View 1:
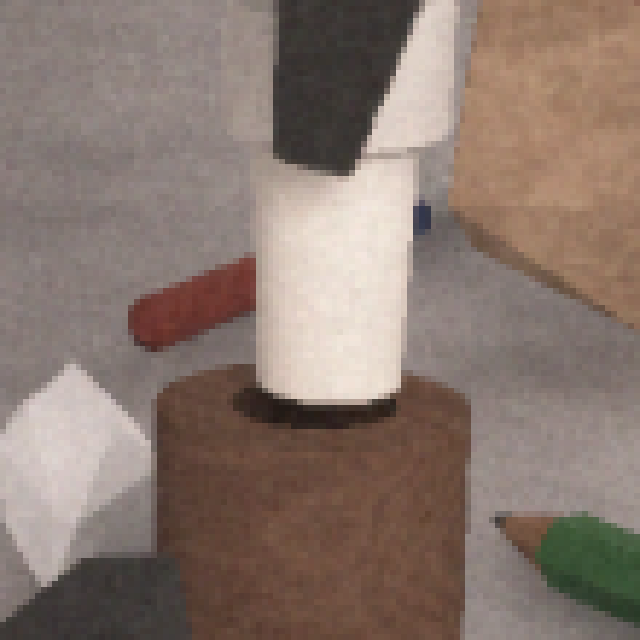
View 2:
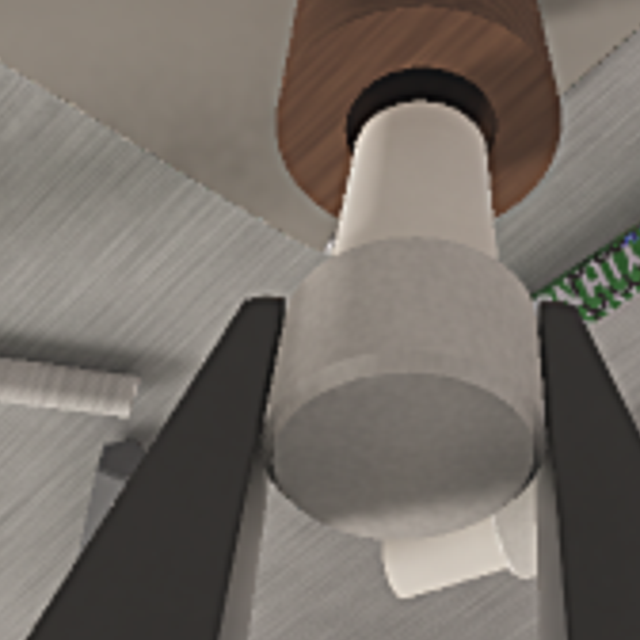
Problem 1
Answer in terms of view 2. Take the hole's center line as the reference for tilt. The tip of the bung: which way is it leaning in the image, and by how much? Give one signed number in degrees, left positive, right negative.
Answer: -2°
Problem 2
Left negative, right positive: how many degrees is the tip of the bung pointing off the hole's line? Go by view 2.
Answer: 2°
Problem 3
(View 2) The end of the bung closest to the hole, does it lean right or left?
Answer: It leans right.
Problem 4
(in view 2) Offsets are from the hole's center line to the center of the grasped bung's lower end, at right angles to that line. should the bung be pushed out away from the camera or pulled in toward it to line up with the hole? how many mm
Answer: pulled in toward the camera, 1 mm
